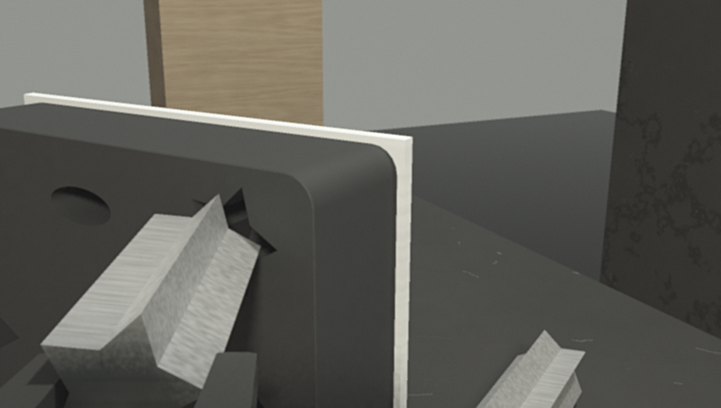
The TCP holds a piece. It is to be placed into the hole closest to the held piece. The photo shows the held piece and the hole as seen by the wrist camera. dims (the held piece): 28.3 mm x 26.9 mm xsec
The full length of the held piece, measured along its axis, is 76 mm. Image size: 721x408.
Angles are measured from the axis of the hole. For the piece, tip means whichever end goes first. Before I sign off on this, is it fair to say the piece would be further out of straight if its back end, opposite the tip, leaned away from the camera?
No

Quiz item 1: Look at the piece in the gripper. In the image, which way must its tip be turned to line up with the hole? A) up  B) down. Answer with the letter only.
B

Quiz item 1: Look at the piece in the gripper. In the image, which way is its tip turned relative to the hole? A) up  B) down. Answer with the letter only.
A

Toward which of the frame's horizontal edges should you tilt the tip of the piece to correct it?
Toward the bottom edge

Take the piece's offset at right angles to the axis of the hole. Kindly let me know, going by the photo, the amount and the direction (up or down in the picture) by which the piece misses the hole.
Up, 1.0 mm

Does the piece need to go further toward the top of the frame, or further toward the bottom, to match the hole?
Further toward the bottom
